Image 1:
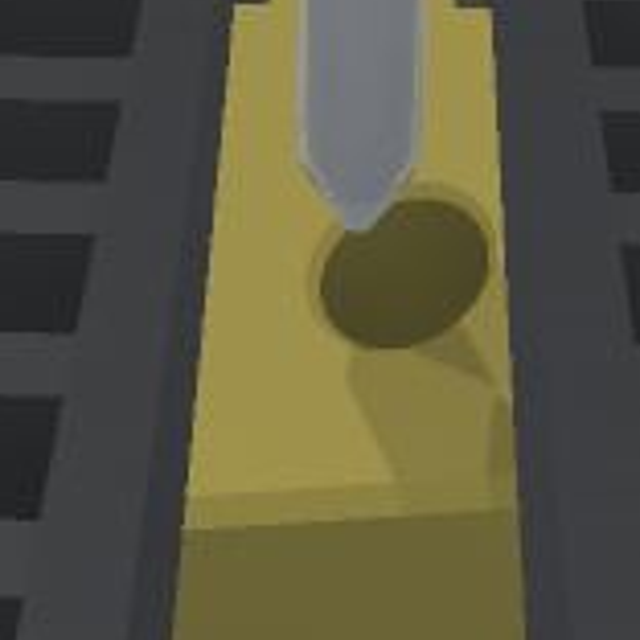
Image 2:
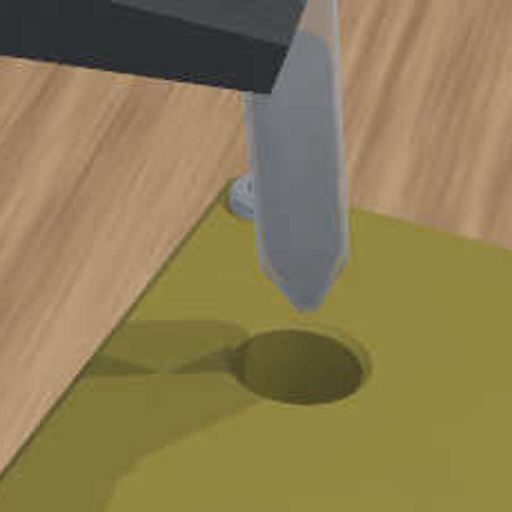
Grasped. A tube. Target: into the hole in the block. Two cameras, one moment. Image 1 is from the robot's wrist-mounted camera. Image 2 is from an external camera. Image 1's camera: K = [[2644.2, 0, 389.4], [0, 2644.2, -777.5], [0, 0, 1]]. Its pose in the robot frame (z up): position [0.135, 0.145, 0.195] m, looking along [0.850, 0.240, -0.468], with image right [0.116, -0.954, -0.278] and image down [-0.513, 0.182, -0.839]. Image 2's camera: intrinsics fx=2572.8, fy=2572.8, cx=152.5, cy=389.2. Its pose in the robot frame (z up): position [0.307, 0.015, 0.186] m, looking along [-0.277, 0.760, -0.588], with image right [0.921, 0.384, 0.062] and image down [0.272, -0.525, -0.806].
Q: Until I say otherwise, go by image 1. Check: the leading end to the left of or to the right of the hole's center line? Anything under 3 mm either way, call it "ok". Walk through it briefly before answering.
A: Leading end at (358, 219), hole at (401, 263)
Gap along the axis ≈ 5.0 mm
Pushed straight in, it lands at (378, 267)
Its miss has a component of 22.0 px to the left
Scale that way ≈ 14.77 px/mm
Offset = 22.0 / 14.77 = 1.5 mm
Final answer: ok
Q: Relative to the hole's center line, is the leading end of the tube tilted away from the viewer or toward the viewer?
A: Away
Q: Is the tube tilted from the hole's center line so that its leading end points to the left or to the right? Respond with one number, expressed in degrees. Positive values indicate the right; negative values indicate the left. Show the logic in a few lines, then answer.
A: Leading end at (358, 219)
20 mm back along its center line: (362, 22)
If it were straight, that would be at (270, 13)
The difference has a component of 81.1 px to the right
At about 15.81 px/mm, that's 81.1 / 15.81 = 5.1 mm
Its back end leans asin(5.1 / 20) = 15° that way, so its leading end points to the left
Final answer: -15
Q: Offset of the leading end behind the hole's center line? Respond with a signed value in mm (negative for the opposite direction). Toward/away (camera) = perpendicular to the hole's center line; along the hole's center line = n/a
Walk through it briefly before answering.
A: Image 1: leading end at (358, 219), hole at (401, 263)
Image 2: leading end at (307, 306), hole at (297, 360)
Let g be the gap along the axis, d the offset away from image 1's camera, and s the offset to the right in image 1
s ≈ -1.5 mm
In image 1 it looks 3.7 mm out along the axis: 0.67 g + 0.74 d = 3.7
In image 2 it looks 0.3 mm across the axis (right is positive): 0.99 d + 0.17 s = 0.3
Solving: g = 4.9 mm, d = 0.6 mm
Final answer: 0.6
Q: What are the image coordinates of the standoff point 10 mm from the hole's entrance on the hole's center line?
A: (359, 165)
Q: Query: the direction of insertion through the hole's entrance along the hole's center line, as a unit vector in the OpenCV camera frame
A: [0.28, 0.84, 0.47]
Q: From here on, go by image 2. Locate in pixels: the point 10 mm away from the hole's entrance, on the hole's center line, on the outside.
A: (308, 269)
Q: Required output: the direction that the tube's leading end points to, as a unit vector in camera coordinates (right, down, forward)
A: [0.09, 0.62, 0.78]
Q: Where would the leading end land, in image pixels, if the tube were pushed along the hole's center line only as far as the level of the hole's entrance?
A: (301, 351)
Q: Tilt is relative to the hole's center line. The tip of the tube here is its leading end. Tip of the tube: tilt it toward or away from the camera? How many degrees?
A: Toward, 16°
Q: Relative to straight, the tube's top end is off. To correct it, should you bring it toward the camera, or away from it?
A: away
